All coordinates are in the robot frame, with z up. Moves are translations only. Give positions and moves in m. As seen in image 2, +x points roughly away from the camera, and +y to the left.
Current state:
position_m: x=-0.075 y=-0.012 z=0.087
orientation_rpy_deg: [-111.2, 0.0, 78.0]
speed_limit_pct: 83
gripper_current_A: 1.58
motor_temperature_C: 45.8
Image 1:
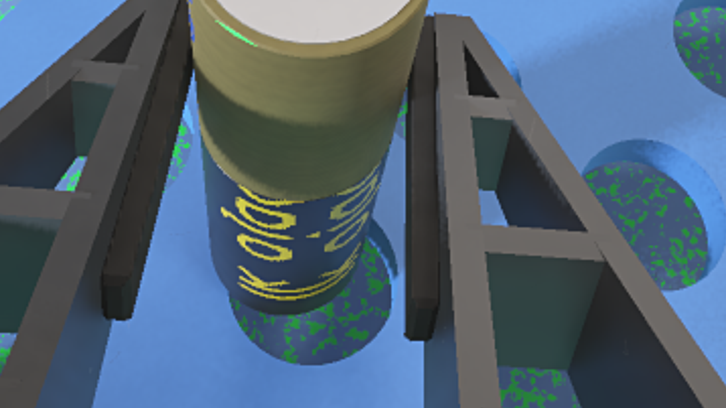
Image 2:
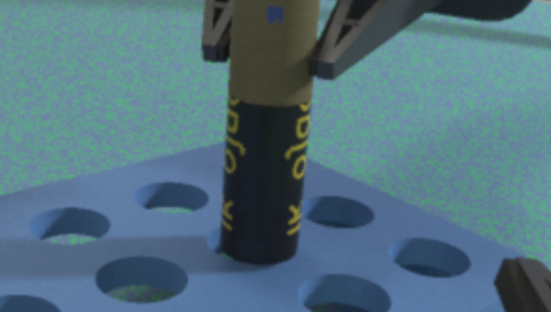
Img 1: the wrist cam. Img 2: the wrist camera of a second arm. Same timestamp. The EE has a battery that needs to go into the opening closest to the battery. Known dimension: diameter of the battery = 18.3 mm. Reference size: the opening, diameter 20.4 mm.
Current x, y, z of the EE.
x=-0.075 y=-0.012 z=0.087

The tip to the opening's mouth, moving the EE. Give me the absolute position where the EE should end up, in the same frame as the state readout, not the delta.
x=-0.070 y=-0.009 z=0.086

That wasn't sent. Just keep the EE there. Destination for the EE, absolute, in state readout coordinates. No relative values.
x=-0.075 y=-0.012 z=0.087

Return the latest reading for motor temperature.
45.8 C
